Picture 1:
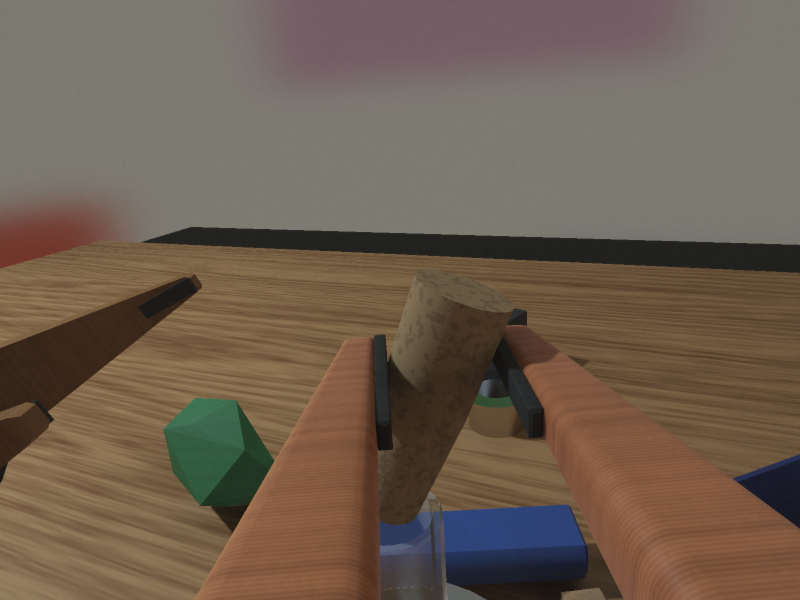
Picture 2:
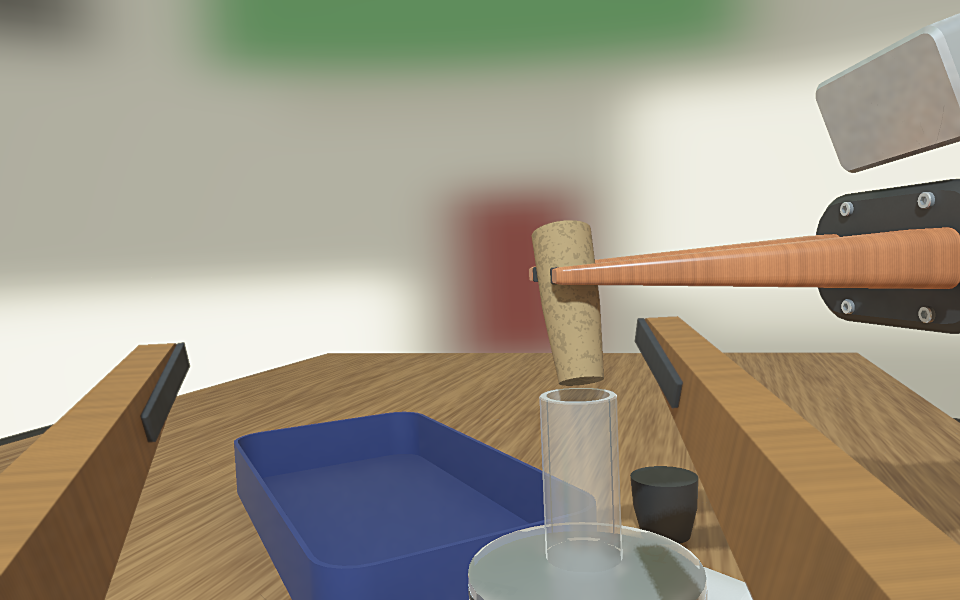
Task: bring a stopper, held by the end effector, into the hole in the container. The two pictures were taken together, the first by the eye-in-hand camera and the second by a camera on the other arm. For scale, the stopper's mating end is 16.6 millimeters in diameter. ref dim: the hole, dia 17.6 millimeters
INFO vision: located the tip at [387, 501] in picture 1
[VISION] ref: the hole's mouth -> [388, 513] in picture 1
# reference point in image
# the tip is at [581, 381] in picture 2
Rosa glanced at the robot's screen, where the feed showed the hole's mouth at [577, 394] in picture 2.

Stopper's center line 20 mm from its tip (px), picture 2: [572, 312]
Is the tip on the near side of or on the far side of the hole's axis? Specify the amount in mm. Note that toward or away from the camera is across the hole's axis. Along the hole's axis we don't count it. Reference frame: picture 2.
0.4 mm to the far side
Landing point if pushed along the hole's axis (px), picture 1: [388, 517]
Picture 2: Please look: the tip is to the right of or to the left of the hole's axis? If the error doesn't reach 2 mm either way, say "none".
none
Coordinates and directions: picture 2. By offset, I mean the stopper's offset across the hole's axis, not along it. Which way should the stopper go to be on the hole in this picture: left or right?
left
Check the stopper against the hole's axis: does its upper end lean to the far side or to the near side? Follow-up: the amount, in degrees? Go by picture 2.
21° to the far side
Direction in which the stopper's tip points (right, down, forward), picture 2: [0.09, 0.95, -0.30]
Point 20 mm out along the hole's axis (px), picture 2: [575, 323]
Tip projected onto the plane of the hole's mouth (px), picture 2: [581, 394]
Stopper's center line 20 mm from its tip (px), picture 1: [419, 413]
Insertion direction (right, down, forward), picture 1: [0.07, 0.94, 0.32]
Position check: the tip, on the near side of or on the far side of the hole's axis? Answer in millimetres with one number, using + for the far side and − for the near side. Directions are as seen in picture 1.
-1.2
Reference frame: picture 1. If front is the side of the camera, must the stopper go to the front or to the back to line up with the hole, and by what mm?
To the back, 1.2 mm.
